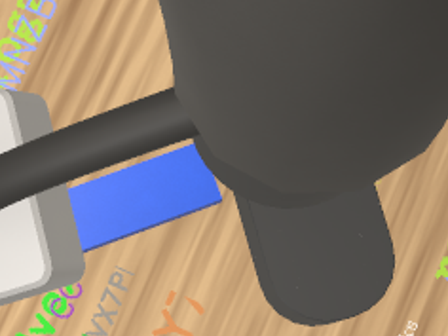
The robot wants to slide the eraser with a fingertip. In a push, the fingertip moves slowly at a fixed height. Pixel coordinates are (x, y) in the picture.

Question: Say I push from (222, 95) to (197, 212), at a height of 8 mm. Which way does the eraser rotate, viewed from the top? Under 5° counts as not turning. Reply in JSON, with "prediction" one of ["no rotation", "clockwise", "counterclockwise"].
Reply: {"prediction": "clockwise"}

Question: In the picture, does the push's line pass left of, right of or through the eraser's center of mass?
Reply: Right of it

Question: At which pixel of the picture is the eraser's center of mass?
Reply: (138, 198)

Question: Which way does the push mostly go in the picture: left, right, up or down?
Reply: down
